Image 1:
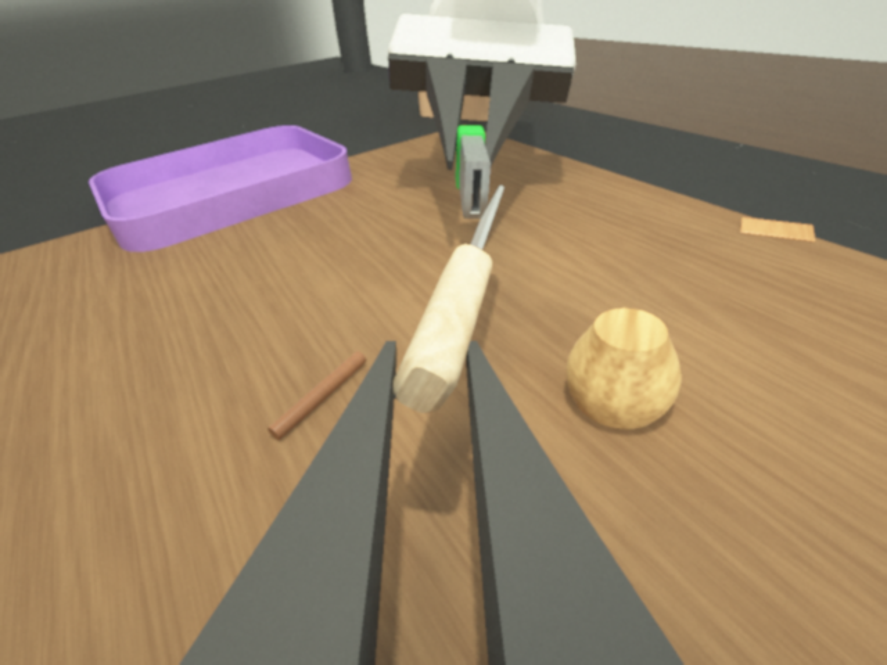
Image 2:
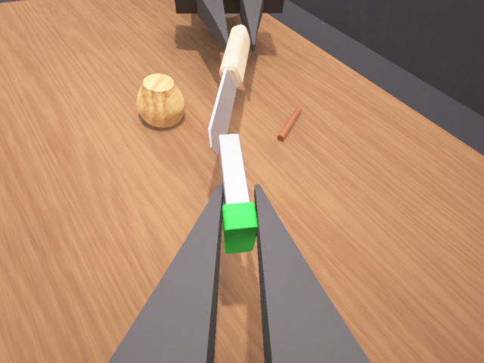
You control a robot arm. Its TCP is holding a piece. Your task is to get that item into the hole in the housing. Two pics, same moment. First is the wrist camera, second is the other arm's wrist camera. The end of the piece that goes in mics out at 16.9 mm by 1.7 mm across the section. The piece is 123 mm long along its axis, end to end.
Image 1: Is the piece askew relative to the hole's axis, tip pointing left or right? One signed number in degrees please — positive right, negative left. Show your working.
Tip at [494, 196]
50 mm back along its center line: [475, 248]
If it were straight, that would be at [510, 250]
The difference has a component of 33.5 px left
At about 2.89 px/mm, that's 33.5 / 2.89 = 11.6 mm
Its tail end leans asin(11.6 / 50) = 13° that way, so its tip points right
Answer: +13

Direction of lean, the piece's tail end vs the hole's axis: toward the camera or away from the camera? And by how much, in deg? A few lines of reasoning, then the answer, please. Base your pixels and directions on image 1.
Tip at [494, 196]
50 mm back along its center line: [475, 248]
If it were straight, that would be at [510, 250]
The difference has a component of 9.4 px toward the camera
At about 2.55 px/mm, that's 9.4 / 2.55 = 3.7 mm
Its tail end leans asin(3.7 / 50) = 4° that way, so its tip points away from the camera
Answer: toward, 4°

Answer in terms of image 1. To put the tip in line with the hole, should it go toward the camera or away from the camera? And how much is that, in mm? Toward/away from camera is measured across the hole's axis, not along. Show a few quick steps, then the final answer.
Image 1: tip at [494, 196], hole at [476, 191]
Image 2: tip at [213, 151], hole at [228, 151]
Let g be the gap along the axis, d the offset away from image 1's camera, and s the offset to the right in image 1
s ≈ 7.2 mm
In image 1 it looks 3.8 mm out along the axis: 0.36 g + 0.93 d - 0.04 s = 3.8
In image 2 it looks 1.2 mm out along the axis: 0.76 g - 0.6 d + 0.25 s = 1.2
Solving: g = 2.1 mm, d = 3.6 mm
Answer: toward, 3.6 mm

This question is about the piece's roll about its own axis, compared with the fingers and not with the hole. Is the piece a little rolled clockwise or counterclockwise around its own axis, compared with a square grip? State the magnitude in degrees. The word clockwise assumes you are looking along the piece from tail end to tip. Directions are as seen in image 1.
clockwise, 24°

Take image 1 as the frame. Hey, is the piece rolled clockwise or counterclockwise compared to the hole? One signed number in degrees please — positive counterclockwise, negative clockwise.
-24

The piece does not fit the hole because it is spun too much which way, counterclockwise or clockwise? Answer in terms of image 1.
clockwise
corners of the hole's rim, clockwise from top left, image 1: [473, 169], [481, 169], [479, 211], [471, 211]
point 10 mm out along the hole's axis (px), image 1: [478, 200]
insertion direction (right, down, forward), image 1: [-0.02, -0.61, 0.79]
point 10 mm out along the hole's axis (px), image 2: [226, 137]
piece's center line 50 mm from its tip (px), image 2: [227, 92]
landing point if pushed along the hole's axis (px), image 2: [213, 154]
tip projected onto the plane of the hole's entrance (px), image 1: [494, 194]

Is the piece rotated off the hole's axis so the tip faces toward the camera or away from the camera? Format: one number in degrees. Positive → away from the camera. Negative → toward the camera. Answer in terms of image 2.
-1
